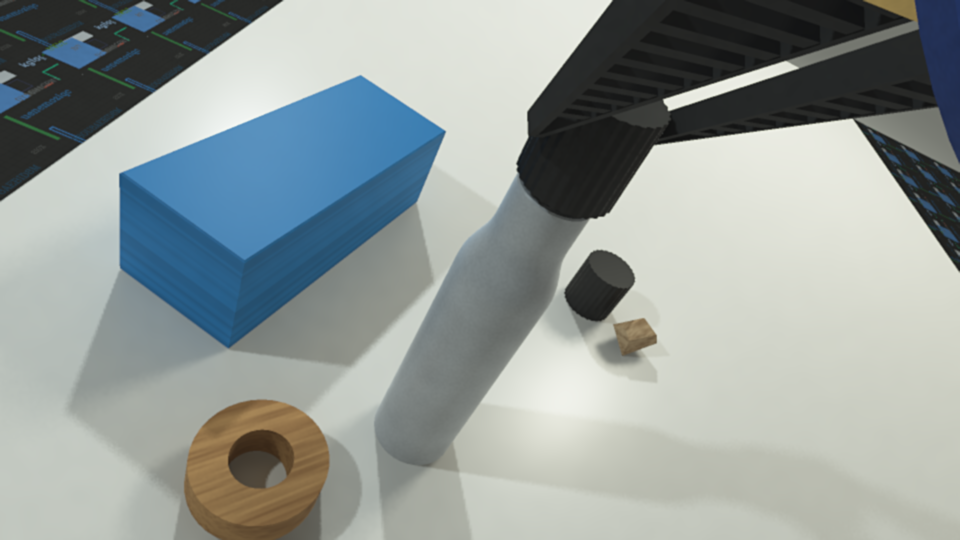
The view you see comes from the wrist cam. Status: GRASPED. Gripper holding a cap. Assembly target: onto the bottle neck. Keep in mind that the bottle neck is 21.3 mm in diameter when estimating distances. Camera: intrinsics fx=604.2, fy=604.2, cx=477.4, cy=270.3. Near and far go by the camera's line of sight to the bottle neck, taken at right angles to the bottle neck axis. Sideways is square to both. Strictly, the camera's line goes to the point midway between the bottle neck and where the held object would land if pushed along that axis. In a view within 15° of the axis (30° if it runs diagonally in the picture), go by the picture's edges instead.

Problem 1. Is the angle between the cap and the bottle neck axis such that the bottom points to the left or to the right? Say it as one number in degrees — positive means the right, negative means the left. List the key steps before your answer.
Bottom at (565, 182)
10 mm back along its center line: (584, 149)
If it were straight, that would be at (585, 149)
The difference has a component of 1.3 px to the left
At about 4.33 px/mm, that's 1.3 / 4.33 = 0.3 mm
Its upper end leans asin(0.3 / 10) = 2° that way, so its bottom points to the right
Answer: 2
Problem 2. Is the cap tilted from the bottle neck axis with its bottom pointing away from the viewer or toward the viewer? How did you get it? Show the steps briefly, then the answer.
Bottom at (565, 182)
10 mm back along its center line: (584, 149)
If it were straight, that would be at (585, 149)
The difference has a component of 0.6 px toward the viewer
At about 1.89 px/mm, that's 0.6 / 1.89 = 0.3 mm
Its upper end leans asin(0.3 / 10) = 2° that way, so its bottom points away from the viewer
Answer: away
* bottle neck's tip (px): (557, 190)
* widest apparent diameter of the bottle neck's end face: 83 px
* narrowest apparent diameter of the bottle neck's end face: 42 px
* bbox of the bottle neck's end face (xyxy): [519, 163, 594, 219]
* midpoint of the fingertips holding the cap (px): (586, 130)
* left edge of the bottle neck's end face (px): (521, 168)
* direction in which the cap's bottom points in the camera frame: [-0.34, 0.67, 0.66]
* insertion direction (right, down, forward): [-0.37, 0.67, 0.64]
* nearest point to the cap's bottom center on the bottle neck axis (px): (562, 181)
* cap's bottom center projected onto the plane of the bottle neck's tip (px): (560, 190)
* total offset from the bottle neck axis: 0.9 mm
